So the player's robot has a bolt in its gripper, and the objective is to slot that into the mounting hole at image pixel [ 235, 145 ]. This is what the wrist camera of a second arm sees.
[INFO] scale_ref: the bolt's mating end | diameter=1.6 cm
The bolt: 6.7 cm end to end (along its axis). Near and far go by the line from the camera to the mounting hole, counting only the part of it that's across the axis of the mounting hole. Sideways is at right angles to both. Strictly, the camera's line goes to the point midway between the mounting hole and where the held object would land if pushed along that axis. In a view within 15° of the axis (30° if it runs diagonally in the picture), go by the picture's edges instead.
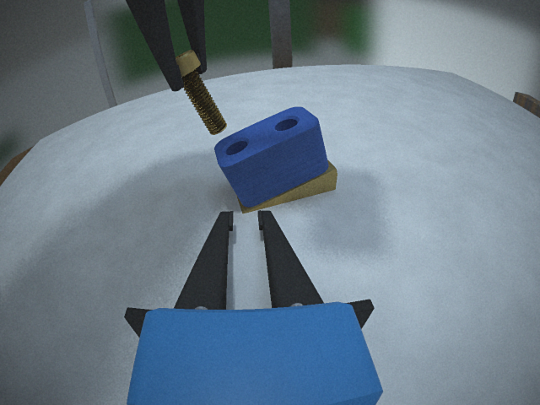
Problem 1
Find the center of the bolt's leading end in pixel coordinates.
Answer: (218, 129)
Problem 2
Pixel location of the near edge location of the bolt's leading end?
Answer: (220, 132)
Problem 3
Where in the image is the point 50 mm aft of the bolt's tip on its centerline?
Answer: (188, 76)
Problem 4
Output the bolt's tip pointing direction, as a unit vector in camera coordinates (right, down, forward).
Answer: [0.34, 0.61, 0.71]
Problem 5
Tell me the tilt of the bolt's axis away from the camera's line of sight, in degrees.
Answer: 65.9°
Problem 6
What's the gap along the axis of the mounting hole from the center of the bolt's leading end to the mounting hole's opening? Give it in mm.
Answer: 5.0 mm
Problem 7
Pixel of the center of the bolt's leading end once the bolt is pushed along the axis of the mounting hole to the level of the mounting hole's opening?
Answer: (221, 134)
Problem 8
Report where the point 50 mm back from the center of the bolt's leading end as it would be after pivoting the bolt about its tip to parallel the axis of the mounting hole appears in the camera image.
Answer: (190, 75)
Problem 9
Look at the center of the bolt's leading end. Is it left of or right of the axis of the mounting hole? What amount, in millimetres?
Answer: left, 5.4 mm
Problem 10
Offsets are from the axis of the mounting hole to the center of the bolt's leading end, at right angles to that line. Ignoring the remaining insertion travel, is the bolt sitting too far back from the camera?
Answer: Yes.
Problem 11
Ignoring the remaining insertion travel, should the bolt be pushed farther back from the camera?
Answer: No.
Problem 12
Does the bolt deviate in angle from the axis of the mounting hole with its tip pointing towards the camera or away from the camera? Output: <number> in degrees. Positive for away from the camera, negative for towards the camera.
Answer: 1.4
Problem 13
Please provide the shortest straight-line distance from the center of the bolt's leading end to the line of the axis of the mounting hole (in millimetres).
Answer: 30.4 mm
